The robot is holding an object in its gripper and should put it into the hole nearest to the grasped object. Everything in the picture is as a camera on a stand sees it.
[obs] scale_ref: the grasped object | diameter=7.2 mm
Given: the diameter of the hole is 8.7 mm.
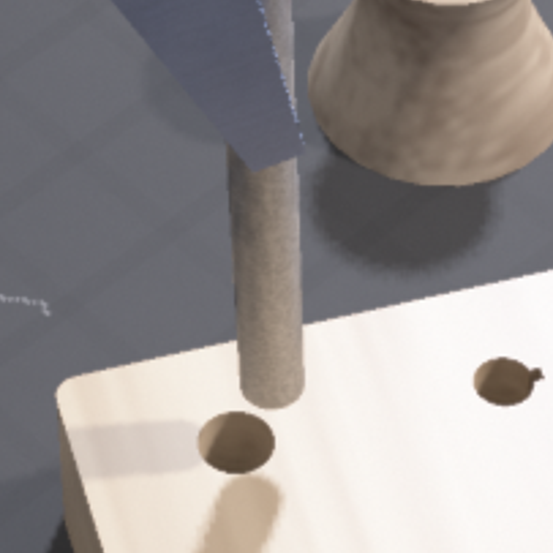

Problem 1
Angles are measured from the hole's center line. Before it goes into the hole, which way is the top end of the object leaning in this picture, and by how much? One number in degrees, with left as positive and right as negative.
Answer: 2°
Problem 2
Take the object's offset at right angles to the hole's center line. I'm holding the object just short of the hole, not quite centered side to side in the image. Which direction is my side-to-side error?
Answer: Rightward.
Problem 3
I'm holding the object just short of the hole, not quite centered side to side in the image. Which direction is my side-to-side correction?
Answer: Leftward.
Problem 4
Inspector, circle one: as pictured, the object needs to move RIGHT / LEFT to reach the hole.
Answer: Left
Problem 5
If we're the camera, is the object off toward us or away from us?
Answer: away from us
